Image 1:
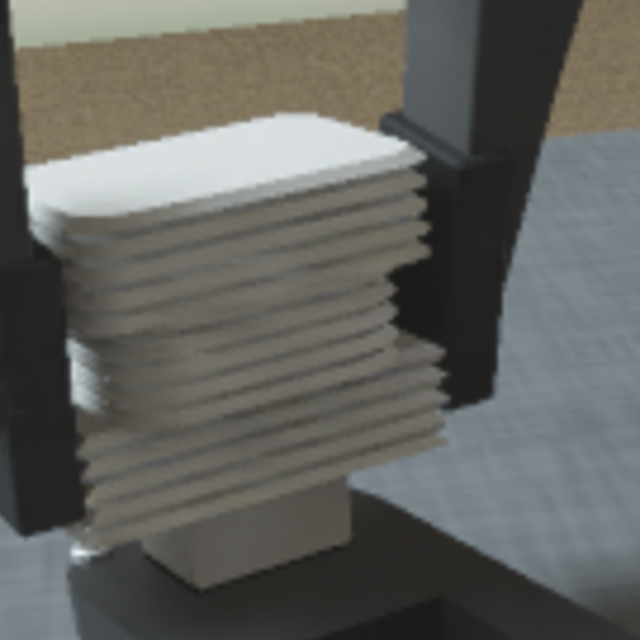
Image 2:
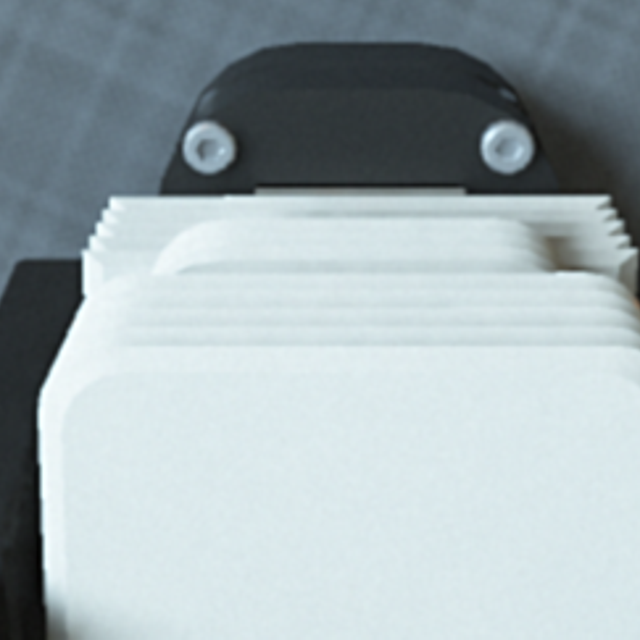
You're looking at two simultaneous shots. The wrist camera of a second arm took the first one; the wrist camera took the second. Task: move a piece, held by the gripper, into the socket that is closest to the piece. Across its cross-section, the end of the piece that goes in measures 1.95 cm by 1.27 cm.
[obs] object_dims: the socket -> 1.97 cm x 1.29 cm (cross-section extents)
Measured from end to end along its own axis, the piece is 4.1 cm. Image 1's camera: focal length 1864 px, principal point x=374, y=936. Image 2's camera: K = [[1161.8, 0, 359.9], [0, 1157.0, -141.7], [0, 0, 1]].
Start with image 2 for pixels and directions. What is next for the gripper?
It's lined up and straight, so guide it straight in.
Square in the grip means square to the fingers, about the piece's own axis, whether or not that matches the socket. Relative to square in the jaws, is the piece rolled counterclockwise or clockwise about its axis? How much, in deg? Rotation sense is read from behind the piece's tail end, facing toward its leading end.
0.0°
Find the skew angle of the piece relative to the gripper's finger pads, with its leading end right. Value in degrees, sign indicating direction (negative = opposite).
-0.1
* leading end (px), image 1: x=247, y=548
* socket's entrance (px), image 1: x=248, y=550
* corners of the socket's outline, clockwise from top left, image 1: x=142, y=557, x=296, y=509, x=355, y=544, x=197, y=595
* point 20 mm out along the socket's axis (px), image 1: x=227, y=373
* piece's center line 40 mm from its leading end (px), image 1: x=203, y=170
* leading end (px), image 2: x=360, y=248
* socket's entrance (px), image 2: x=360, y=247
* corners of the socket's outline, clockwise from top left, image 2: x=256, y=183, x=464, y=183, x=462, y=310, x=258, y=310
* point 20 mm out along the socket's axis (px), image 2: x=360, y=363
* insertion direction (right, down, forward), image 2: [0.00, -0.13, 0.99]
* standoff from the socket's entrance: 0.3 mm
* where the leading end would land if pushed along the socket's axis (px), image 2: x=360, y=246
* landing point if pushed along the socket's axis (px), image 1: x=248, y=551
